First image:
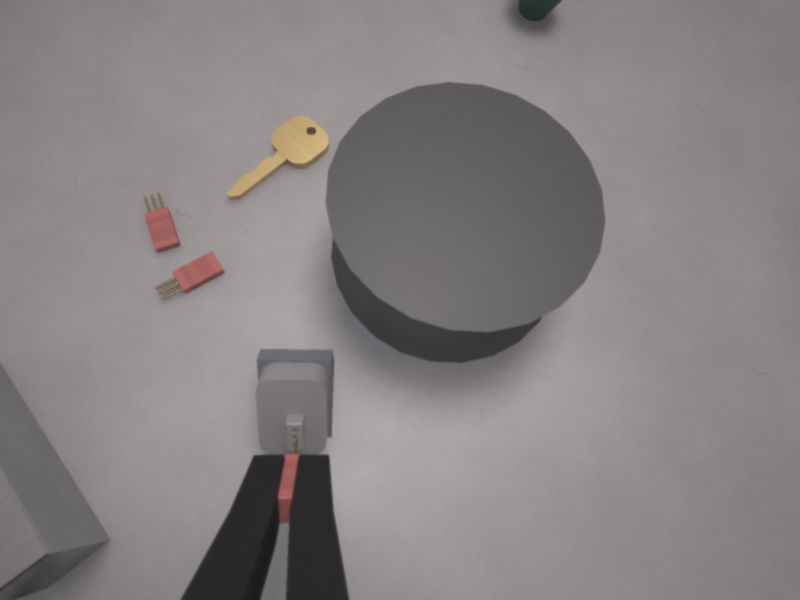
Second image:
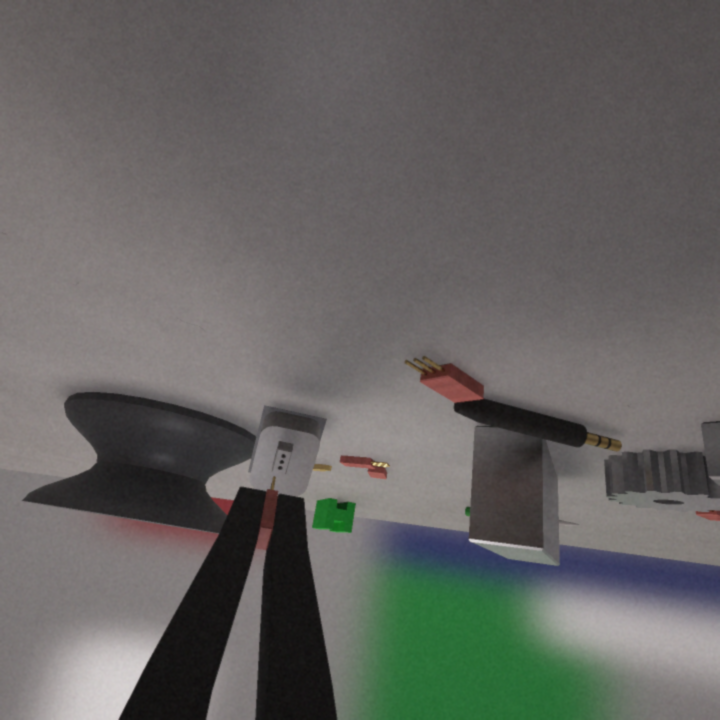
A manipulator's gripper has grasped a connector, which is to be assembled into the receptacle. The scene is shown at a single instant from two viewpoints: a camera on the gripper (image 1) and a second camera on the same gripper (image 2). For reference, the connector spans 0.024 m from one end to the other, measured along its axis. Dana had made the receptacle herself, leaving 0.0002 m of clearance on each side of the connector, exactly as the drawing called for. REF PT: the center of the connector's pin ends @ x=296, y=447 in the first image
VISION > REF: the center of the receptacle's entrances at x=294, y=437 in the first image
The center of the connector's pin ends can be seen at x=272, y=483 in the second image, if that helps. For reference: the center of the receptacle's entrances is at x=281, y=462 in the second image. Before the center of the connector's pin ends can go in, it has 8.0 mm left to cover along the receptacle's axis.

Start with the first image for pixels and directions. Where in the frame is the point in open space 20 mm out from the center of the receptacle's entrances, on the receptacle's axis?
x=285, y=485

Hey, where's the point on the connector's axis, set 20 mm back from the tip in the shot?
x=287, y=500

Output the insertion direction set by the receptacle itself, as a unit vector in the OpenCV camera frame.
[-0.07, -0.41, 0.91]

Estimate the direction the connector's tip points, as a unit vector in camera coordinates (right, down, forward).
[-0.07, -0.41, 0.91]

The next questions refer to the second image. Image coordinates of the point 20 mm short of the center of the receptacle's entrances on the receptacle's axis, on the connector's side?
x=275, y=503

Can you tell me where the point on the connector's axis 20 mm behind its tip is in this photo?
x=264, y=529

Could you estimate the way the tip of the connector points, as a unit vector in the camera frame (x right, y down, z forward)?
[-0.07, -0.41, 0.91]

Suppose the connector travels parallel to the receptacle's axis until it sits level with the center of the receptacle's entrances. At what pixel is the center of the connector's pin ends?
x=275, y=467

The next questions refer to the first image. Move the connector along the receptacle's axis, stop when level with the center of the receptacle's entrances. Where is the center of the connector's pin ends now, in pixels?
x=299, y=429

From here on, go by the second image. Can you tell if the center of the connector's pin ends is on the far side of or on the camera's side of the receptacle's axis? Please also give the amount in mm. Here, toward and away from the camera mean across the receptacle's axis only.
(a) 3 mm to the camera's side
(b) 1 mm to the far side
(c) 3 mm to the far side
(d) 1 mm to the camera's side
c

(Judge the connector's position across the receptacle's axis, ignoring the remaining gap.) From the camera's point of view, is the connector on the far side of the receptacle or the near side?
The far side
